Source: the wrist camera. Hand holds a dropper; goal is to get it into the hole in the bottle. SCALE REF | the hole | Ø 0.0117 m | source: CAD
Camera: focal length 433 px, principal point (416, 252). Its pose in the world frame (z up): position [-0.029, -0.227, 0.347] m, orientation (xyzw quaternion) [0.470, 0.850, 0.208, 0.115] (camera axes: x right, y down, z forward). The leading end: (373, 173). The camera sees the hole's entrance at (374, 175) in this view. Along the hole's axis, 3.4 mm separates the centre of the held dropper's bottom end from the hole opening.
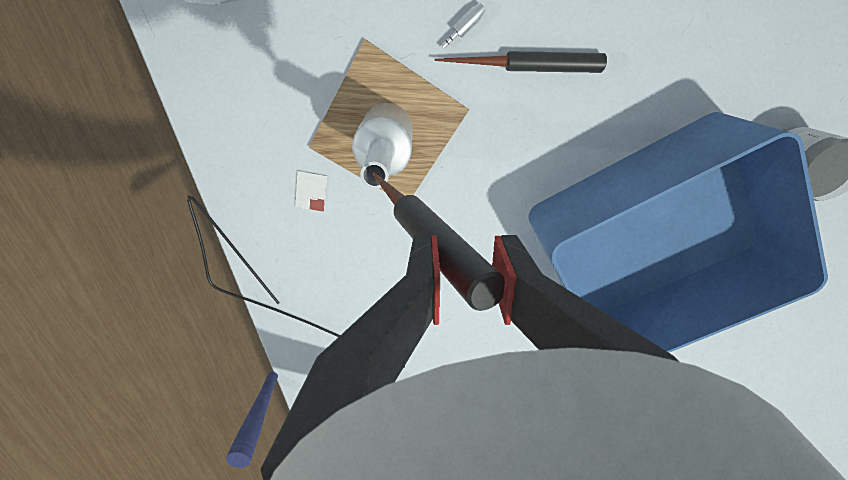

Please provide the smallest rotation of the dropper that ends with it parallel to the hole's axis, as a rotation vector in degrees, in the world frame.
[18, 11, 0]
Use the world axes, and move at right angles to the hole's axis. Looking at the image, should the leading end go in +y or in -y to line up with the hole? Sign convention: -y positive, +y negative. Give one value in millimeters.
-1
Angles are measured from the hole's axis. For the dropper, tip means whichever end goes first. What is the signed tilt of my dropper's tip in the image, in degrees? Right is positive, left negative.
-19.8°
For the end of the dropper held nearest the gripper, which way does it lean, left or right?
right
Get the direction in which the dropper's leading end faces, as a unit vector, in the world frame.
[0.18, -0.30, -0.93]
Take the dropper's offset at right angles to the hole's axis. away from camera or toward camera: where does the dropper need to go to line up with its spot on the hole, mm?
away from camera, 2 mm
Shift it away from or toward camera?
Away
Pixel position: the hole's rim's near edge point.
(377, 165)
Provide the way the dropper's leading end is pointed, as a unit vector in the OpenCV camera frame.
[-0.35, -0.44, 0.83]
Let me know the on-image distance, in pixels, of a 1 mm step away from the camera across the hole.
1.8
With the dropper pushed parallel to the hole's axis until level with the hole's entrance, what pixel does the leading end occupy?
(374, 171)
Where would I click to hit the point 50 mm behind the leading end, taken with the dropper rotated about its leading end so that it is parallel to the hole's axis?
(363, 209)
